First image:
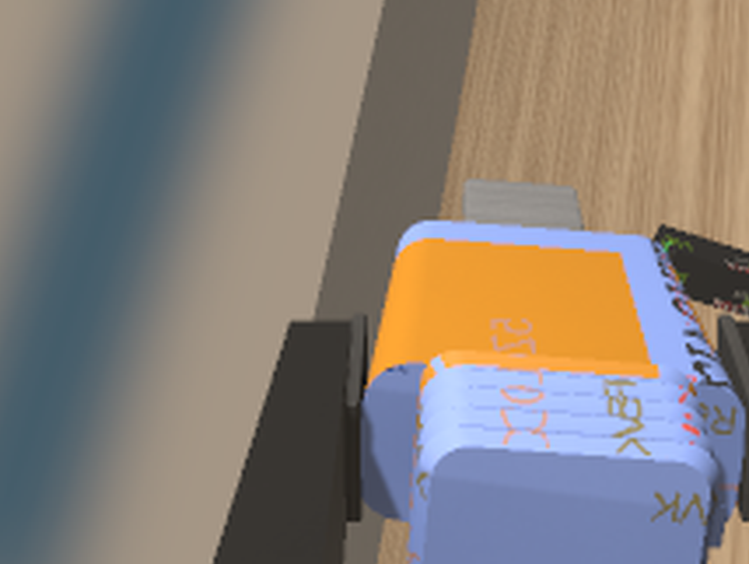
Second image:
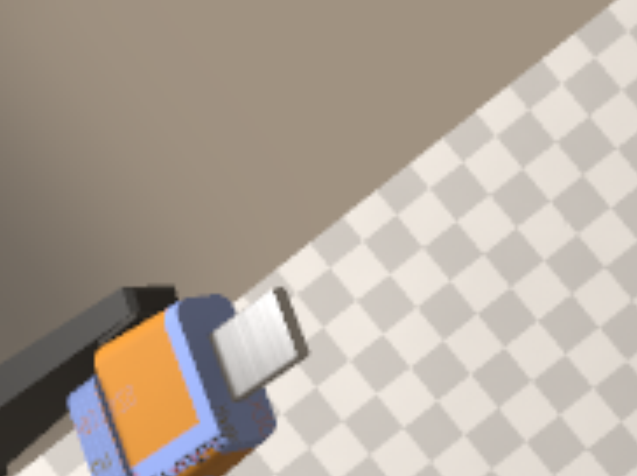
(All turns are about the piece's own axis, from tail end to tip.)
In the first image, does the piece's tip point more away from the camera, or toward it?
away
